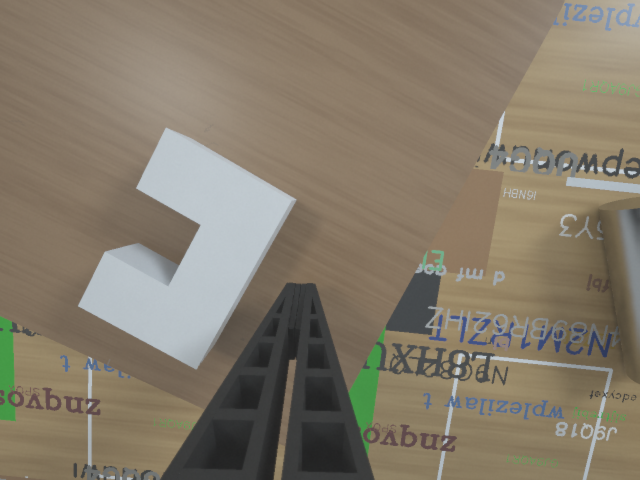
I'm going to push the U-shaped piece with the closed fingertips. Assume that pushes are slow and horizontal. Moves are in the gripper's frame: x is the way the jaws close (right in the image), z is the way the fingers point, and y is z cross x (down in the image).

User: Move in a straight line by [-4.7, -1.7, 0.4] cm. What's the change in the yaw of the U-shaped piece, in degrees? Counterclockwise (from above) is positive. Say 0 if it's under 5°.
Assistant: 0

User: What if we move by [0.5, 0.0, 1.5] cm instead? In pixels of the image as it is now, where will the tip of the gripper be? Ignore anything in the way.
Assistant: [312, 282]
